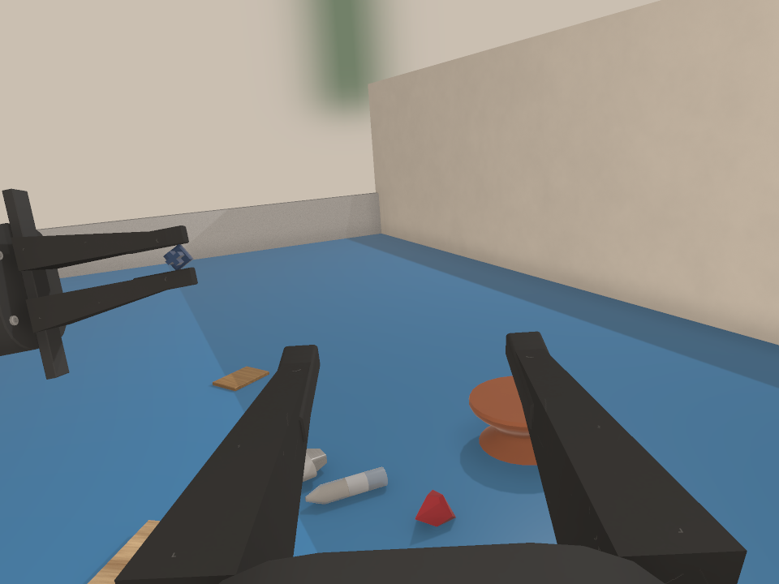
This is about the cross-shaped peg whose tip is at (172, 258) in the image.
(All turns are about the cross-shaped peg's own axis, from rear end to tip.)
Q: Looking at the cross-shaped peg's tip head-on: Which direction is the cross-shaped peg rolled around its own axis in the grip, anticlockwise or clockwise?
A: Anticlockwise
